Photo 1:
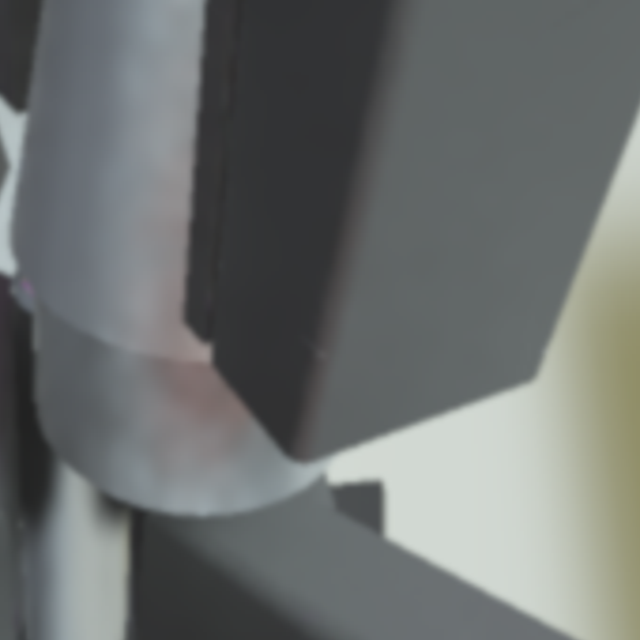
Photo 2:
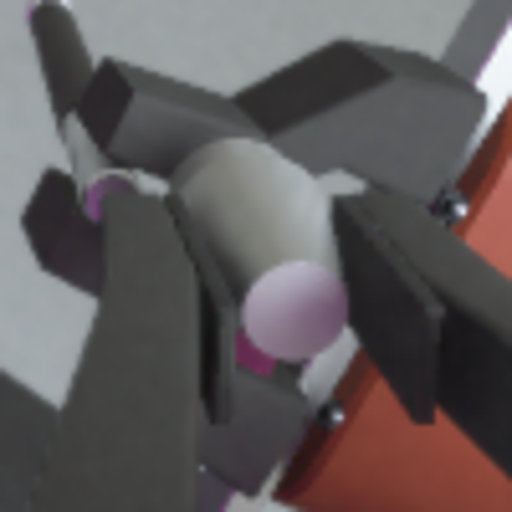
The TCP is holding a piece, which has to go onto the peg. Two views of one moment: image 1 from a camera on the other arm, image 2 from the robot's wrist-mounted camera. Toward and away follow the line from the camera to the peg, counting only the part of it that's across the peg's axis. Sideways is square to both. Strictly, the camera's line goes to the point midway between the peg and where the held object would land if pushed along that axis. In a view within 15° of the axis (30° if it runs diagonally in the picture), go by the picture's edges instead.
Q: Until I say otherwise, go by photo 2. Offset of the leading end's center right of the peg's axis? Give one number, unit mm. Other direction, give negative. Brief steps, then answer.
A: Leading end at [232, 203], peg at [112, 199]
Gap along the axis ≈ 1.9 mm
Pushed straight on, it lands at [229, 199]
Its miss has a component of 106.0 px right
Scale that way ≈ 7.7 px/mm
Offset = 106.0 / 7.7 = 13.8 mm
So: 13.8
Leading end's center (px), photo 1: [192, 401]
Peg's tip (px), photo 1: [75, 273]
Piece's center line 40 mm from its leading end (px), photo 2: [294, 309]
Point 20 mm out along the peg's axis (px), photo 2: [128, 246]
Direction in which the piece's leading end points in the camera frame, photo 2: [0.00, -0.31, 0.95]
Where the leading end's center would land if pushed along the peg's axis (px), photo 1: [190, 425]
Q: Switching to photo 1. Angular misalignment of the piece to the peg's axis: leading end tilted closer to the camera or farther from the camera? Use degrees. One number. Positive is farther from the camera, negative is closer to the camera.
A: 0
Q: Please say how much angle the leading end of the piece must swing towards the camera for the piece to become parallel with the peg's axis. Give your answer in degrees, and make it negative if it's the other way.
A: 0
